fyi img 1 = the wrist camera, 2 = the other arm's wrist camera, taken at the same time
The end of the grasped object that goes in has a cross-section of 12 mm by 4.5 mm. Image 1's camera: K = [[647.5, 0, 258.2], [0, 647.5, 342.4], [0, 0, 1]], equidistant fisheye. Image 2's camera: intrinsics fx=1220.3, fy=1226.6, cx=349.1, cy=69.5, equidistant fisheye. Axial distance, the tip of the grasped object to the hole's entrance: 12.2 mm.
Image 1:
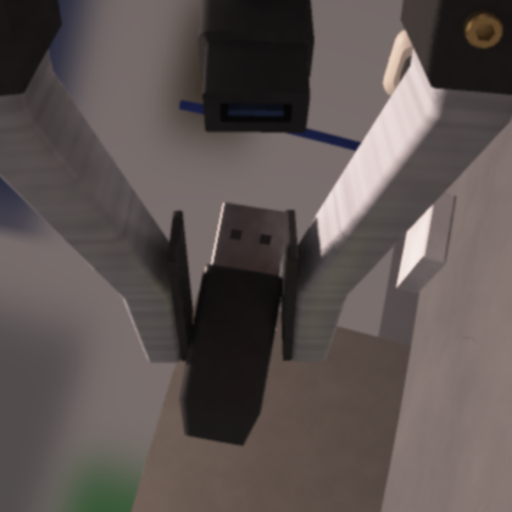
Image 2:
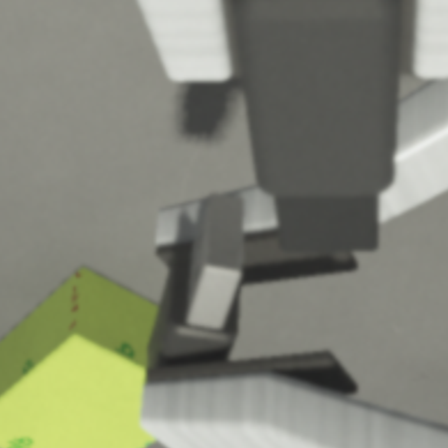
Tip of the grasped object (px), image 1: [256, 210]
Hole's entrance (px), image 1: [256, 113]
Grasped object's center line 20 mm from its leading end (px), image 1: [236, 318]
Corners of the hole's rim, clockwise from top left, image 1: [219, 103], [292, 103], [291, 122], [220, 122]
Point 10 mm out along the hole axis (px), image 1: [256, 157]
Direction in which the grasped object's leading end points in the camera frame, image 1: [0.17, -0.98, 0.08]
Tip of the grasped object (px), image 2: [225, 231]
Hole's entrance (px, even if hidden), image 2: [329, 179]
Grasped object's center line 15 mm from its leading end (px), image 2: [202, 301]
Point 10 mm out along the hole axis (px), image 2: [331, 223]
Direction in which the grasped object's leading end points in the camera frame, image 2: [0.28, -0.70, -0.66]
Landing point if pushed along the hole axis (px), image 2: [214, 178]
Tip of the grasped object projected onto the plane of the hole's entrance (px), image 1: [256, 157]

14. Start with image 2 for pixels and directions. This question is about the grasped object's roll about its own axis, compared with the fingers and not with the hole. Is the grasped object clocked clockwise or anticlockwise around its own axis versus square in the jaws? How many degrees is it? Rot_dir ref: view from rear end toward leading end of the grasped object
Anticlockwise, 1.6°

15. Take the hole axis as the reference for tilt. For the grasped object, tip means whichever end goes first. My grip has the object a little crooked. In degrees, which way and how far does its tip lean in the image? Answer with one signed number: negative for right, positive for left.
-17.9°

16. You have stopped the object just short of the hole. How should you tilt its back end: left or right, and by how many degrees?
Right, 17.9°

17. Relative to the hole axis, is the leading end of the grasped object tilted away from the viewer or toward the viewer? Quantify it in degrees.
Away, 8.1°

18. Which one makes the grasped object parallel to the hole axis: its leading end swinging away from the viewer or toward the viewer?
Toward

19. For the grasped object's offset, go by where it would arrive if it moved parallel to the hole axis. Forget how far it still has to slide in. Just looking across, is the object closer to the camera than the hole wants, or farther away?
farther away

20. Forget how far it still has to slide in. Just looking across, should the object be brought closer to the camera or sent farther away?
closer

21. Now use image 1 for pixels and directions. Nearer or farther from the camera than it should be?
farther

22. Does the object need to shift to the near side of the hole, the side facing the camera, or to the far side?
near
